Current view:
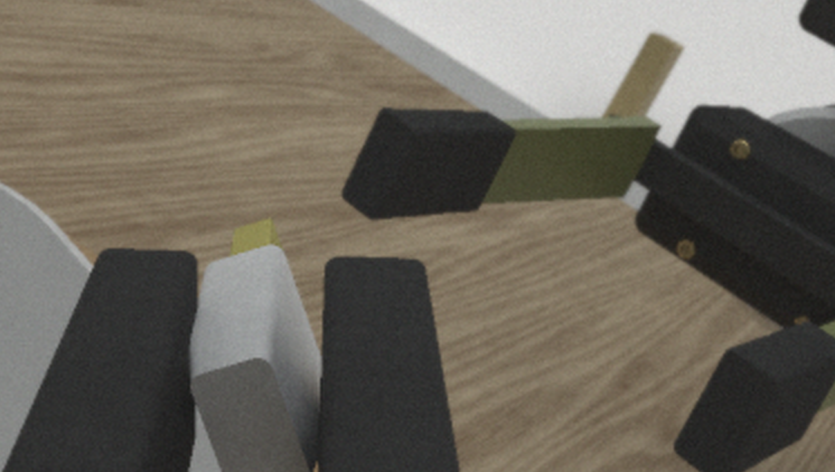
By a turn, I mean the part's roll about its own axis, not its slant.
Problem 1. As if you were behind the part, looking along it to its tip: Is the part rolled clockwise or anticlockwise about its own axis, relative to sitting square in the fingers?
Anticlockwise
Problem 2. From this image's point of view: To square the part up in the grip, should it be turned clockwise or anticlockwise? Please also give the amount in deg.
Clockwise, 20°
